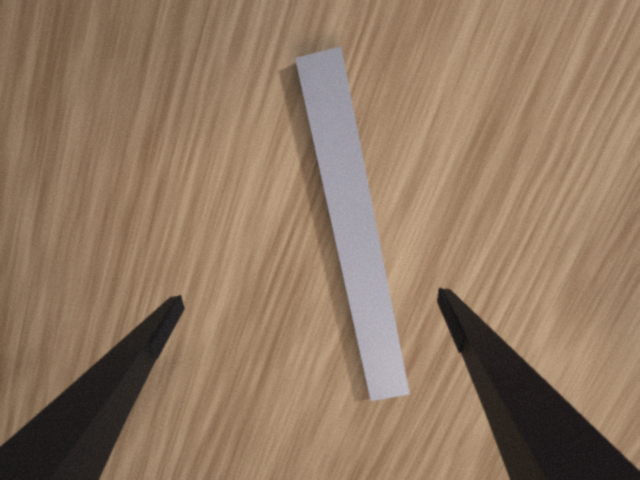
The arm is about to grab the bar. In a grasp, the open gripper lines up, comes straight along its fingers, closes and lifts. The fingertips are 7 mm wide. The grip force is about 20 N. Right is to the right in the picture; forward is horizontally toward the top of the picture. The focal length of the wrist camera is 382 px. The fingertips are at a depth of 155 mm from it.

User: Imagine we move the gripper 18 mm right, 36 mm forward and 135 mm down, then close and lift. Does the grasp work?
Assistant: No.

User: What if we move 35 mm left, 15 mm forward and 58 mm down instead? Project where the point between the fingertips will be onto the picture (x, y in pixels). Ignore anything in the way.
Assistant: (250, 234)

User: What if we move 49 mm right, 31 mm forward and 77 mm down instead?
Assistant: (400, 201)
